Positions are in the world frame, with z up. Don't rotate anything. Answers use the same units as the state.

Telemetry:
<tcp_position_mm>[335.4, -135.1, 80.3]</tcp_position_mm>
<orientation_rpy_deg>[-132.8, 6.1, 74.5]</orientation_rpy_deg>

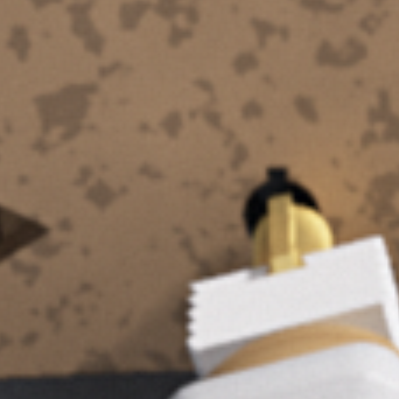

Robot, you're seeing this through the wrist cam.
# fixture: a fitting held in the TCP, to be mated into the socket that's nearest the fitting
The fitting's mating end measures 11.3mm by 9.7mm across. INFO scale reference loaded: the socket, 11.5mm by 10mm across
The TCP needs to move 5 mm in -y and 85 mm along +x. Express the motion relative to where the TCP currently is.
[85.0, -5.0, 0.0]
